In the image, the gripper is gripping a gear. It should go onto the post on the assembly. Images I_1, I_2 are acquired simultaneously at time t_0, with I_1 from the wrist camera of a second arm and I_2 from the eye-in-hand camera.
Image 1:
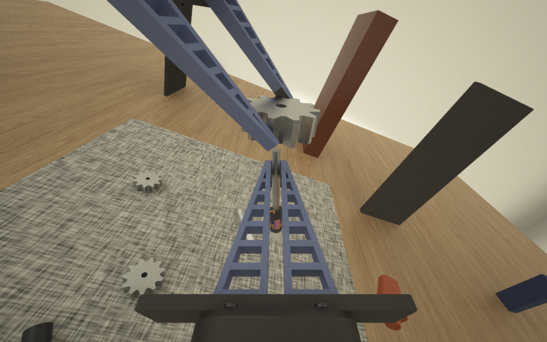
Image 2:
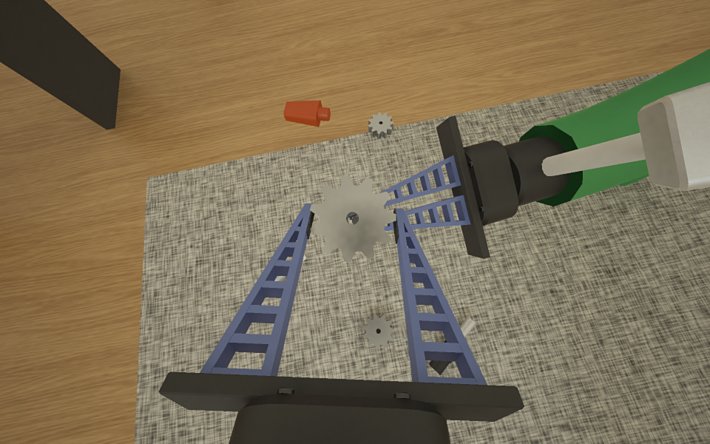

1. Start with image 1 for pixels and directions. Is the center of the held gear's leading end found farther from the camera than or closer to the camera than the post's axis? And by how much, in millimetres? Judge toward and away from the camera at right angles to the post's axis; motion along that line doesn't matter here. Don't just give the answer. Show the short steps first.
Leading end at (278, 131), post at (275, 149)
Gap along the axis ≈ 13.8 mm
Pushed straight on, it lands at (278, 149)
Its miss has a component of 0.9 px farther from the camera
Scale that way ≈ 0.69 px/mm
Offset = 0.9 / 0.69 = 1.3 mm
Final answer: farther, 1.3 mm

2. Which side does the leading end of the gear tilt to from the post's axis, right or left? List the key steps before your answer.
Leading end at (278, 131)
10 mm back along its center line: (280, 116)
If it were straight, that would be at (278, 116)
The difference has a component of 1.5 px right
At about 1.55 px/mm, that's 1.5 / 1.55 = 1.0 mm
Its rear end leans asin(1.0 / 10) = 6° that way, so its leading end points left
Final answer: left

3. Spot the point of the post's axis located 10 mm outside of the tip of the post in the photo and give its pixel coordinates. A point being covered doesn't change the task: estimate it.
(275, 137)

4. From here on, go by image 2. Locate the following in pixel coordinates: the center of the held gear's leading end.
(353, 219)

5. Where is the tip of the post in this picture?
(356, 220)

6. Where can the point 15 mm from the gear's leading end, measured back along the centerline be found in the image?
(352, 218)

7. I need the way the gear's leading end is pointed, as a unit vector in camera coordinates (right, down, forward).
[0.02, 0.04, 1.00]

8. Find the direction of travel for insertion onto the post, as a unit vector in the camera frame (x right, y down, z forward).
[-0.02, -0.06, 1.00]

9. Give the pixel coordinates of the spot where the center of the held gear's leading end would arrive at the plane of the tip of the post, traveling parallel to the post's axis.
(353, 218)

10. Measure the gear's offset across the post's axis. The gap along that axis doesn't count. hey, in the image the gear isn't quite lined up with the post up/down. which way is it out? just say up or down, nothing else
up
